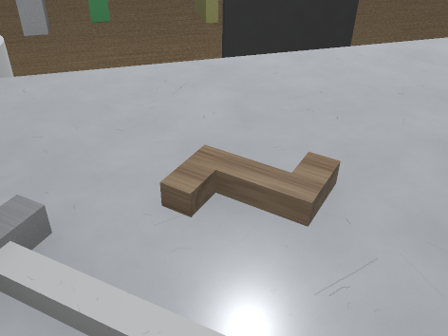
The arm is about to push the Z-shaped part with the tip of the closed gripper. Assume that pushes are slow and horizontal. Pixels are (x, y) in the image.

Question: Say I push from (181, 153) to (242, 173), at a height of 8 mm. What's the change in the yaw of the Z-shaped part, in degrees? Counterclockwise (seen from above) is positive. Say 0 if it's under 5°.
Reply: -16
